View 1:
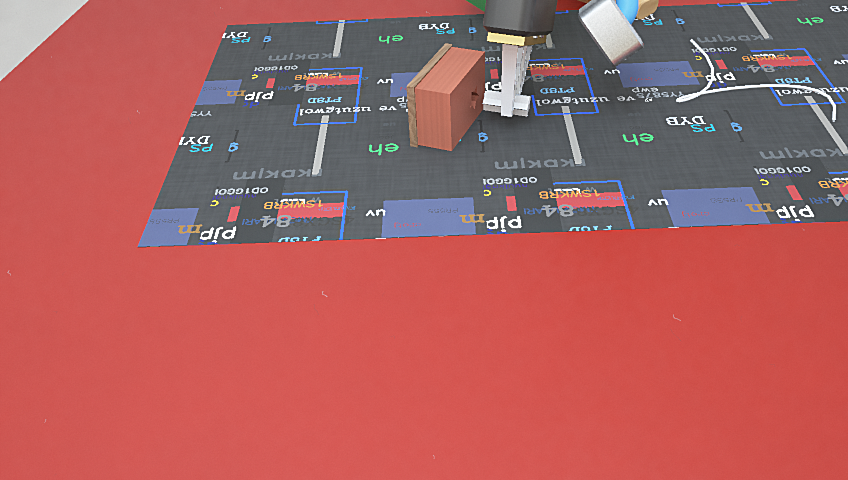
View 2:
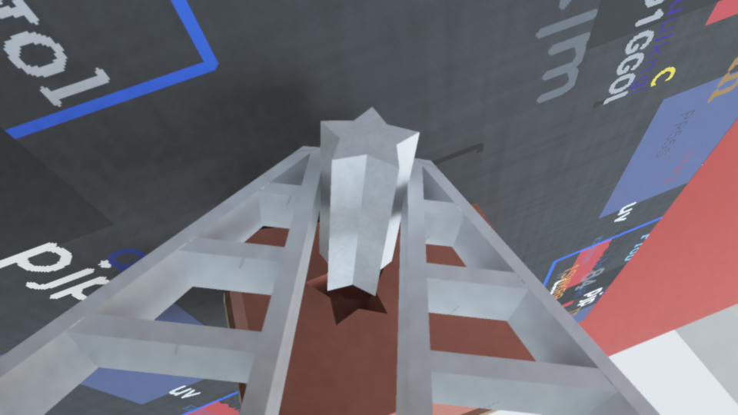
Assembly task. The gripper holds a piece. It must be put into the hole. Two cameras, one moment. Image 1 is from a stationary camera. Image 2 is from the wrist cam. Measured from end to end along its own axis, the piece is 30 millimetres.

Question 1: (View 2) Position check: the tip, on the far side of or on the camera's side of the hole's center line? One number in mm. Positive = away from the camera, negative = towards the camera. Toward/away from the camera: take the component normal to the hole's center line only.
-0.5
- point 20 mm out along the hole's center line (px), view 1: (502, 102)
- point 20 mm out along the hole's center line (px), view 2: (375, 222)
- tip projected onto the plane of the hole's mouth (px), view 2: (346, 287)
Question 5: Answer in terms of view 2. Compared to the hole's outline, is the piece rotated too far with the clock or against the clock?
with
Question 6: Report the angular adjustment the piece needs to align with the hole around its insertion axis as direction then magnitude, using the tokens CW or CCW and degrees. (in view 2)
CCW 24
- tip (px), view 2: (354, 266)
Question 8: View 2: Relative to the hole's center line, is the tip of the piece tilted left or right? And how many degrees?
right, 8°
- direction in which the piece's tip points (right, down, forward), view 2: [-0.09, 0.69, 0.72]
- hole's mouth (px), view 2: (350, 286)
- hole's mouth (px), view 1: (474, 98)
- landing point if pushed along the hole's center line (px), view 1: (474, 97)
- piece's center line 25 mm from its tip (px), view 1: (521, 104)
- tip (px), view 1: (484, 99)
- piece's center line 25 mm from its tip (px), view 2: (365, 163)
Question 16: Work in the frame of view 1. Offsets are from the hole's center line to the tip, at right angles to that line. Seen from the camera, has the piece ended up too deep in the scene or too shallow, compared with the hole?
Too deep
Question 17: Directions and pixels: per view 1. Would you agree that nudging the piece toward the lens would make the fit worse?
No
